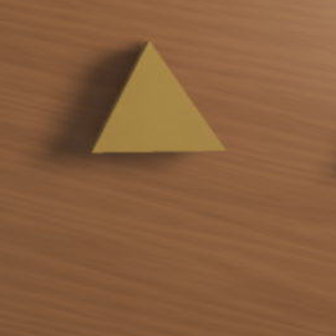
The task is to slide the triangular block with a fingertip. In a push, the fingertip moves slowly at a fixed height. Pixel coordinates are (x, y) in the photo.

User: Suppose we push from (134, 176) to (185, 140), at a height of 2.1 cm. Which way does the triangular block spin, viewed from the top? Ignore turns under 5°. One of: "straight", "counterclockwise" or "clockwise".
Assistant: counterclockwise
